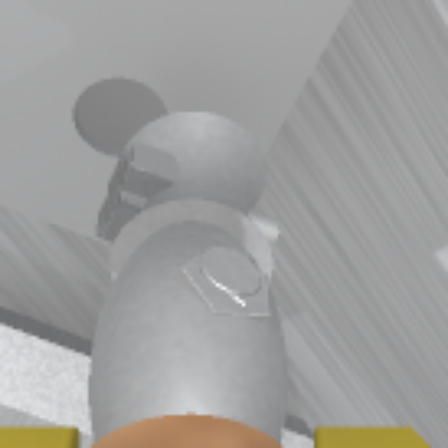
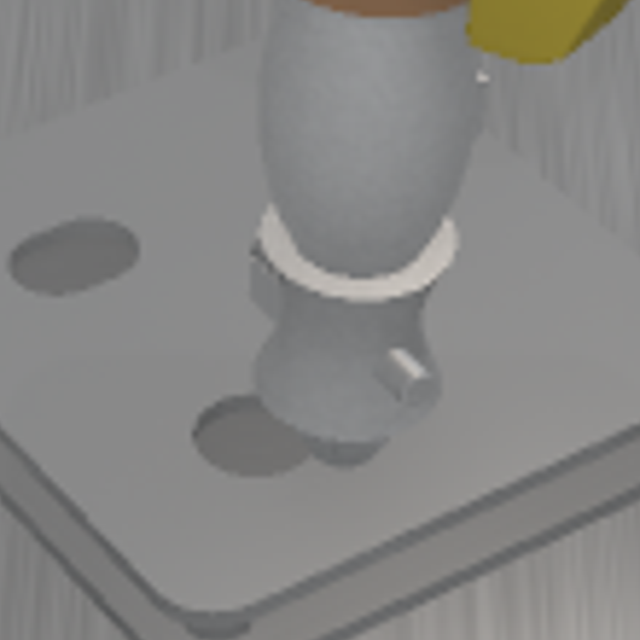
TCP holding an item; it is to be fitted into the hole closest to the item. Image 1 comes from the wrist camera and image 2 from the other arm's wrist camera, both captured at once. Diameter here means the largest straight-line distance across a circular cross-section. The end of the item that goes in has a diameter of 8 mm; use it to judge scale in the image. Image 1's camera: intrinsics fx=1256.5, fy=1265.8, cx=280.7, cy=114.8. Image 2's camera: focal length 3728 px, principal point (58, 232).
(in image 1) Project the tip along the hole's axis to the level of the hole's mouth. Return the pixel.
(195, 119)
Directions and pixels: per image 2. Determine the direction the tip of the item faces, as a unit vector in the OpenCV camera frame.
[-0.01, 0.77, 0.64]
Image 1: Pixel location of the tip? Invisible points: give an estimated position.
(194, 134)
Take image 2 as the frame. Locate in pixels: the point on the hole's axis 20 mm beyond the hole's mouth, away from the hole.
(255, 207)
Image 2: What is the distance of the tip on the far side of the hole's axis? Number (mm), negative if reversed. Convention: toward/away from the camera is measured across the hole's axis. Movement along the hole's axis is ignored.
-3.5
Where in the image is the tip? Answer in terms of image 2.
(342, 443)
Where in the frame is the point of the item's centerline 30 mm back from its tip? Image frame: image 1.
(189, 371)
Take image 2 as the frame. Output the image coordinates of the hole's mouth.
(255, 434)
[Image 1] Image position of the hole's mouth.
(120, 118)
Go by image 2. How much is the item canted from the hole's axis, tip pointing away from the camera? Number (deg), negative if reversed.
1.3
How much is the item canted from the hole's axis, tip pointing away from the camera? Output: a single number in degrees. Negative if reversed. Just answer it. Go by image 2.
1.3
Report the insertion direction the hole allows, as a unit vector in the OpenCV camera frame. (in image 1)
[0.00, -0.54, 0.84]
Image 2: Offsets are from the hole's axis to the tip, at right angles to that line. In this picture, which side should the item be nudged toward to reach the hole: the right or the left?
It should be nudged toward the left.
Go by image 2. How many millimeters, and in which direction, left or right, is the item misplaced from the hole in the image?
5.9 mm, right
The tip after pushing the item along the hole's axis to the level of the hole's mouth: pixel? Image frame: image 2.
(341, 470)
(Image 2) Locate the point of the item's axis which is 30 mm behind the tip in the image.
(369, 93)
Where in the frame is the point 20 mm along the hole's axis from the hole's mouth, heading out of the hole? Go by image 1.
(93, 256)
